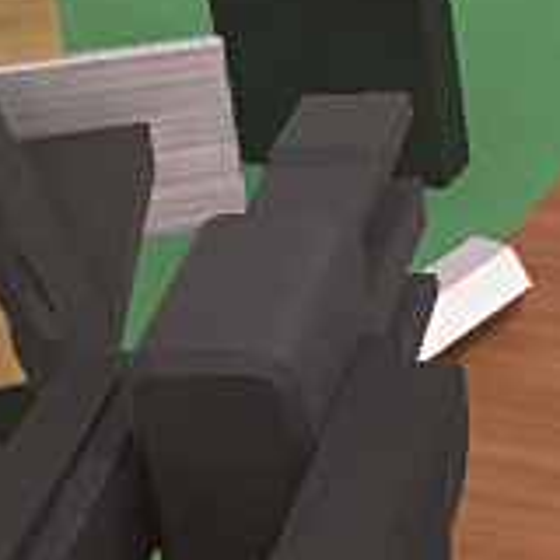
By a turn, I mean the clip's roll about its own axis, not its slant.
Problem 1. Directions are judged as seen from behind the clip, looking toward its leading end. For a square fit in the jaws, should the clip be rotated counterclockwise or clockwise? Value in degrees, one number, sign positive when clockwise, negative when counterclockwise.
2.6

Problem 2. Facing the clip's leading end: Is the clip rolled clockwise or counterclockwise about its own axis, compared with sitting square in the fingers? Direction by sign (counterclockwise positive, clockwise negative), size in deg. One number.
-2.6

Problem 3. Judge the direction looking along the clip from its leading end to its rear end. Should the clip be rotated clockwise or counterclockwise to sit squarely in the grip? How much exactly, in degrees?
2.6 degrees counterclockwise
